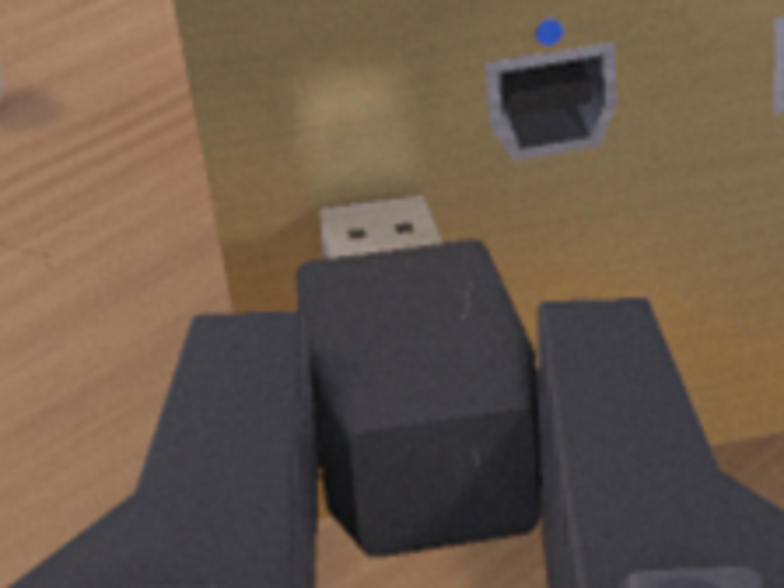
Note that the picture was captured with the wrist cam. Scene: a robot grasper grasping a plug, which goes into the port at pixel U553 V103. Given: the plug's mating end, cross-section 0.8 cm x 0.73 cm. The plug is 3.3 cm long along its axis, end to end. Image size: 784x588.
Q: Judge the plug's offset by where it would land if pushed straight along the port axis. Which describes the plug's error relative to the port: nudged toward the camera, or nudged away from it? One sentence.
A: It's nudged away from the camera.
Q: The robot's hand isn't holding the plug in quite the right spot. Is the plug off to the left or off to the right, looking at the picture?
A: It's off to the left.
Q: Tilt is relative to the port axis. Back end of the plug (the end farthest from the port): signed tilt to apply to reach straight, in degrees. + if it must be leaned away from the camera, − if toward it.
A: 14°
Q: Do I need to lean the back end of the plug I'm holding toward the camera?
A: No.
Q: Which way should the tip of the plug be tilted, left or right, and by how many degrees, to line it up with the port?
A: Right, 3 degrees
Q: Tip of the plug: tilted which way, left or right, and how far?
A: 3° to the left
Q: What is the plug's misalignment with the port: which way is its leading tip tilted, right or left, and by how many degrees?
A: Left, 3 degrees
